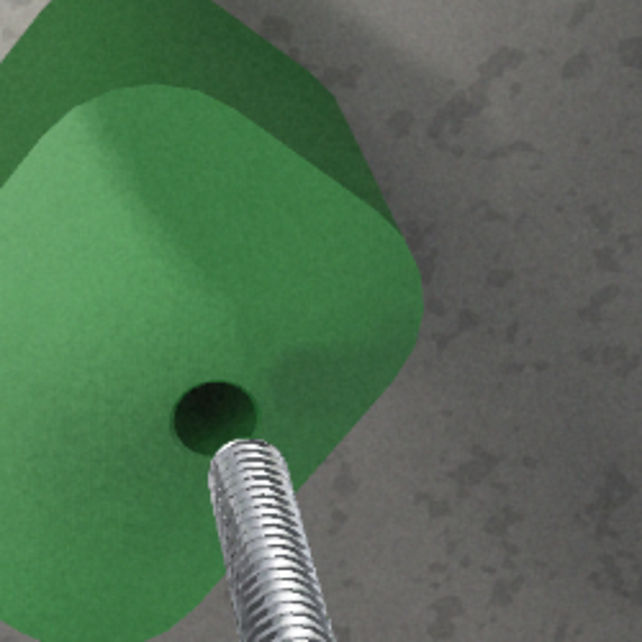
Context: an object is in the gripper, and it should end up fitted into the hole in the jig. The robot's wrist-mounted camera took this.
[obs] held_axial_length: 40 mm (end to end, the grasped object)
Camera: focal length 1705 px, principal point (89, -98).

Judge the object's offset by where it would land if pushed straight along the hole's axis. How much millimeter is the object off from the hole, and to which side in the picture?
1.6 mm to the right
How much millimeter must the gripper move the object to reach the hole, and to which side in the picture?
1.6 mm to the left
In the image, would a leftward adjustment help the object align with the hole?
Yes
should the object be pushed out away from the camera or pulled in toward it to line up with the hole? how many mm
pushed out away from the camera, 4.9 mm
